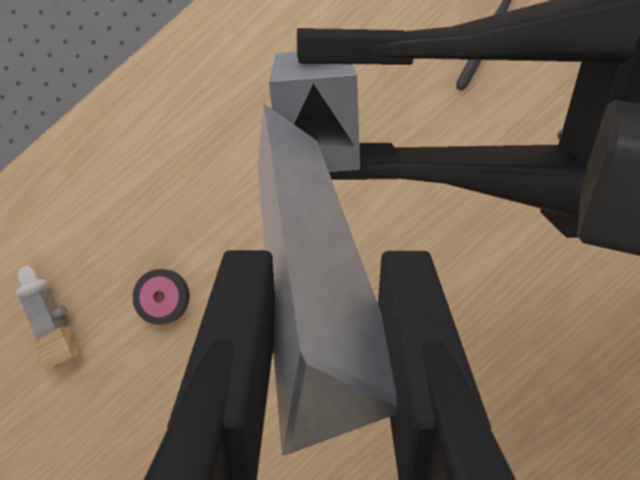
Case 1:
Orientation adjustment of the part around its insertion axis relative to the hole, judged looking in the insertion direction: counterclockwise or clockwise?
clockwise
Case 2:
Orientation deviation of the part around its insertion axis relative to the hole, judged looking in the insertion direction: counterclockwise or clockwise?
counterclockwise
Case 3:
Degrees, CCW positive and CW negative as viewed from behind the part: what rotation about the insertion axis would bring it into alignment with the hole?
-18°
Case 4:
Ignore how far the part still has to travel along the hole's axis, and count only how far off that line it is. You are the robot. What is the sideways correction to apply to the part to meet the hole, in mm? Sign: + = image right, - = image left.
+11.6 mm
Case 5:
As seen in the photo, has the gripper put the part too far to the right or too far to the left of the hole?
It has put it too far to the left.
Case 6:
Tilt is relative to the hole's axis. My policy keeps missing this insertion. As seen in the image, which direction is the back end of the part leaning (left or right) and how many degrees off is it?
Right, 6 degrees
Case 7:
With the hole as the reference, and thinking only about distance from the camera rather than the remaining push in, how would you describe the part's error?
Further from the camera than the target
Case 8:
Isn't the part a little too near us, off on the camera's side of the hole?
No
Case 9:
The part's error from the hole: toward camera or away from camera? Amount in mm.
Away from camera, 2.8 mm.
